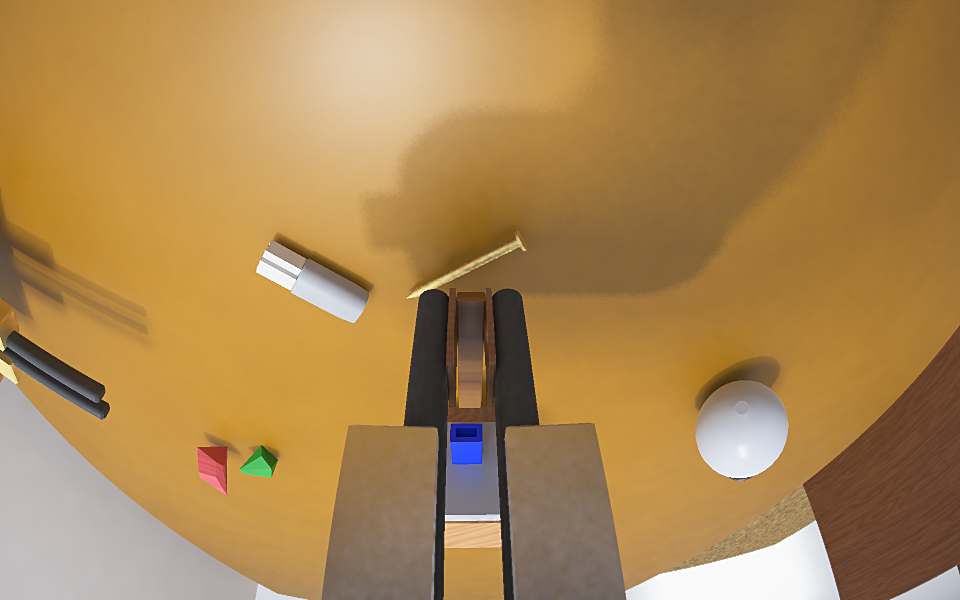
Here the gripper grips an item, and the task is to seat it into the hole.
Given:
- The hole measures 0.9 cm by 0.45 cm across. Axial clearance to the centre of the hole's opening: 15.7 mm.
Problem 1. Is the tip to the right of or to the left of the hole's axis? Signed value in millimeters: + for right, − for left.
1.7
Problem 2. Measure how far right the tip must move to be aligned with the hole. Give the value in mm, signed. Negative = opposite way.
-1.7
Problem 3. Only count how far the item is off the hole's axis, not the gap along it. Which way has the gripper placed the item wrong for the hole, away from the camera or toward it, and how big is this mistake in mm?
Away from the camera, 4.0 mm.
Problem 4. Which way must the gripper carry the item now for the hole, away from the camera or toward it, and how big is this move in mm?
Toward the camera, 4.0 mm.
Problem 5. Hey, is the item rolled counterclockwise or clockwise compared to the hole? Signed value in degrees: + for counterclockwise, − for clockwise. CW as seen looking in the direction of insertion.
0
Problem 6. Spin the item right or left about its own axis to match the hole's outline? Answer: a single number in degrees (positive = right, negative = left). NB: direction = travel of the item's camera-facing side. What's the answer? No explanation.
0
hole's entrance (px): [466, 432]
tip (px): [469, 403]
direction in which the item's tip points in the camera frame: [-0.02, 0.76, 0.65]
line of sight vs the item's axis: 36°
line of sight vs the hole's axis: 31°
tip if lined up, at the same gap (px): [465, 412]
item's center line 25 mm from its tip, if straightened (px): [469, 362]
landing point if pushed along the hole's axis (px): [470, 424]
